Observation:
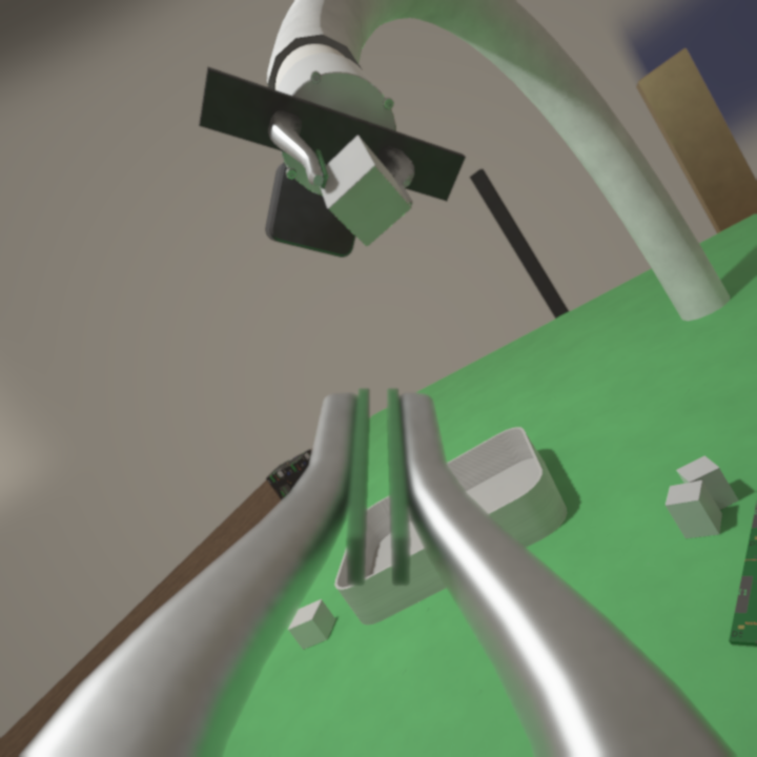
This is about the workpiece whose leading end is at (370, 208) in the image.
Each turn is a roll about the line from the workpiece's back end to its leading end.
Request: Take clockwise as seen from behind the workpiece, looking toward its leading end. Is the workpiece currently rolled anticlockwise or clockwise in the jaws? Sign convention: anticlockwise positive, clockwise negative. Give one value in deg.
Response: 30.2
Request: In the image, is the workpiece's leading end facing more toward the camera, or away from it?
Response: Toward
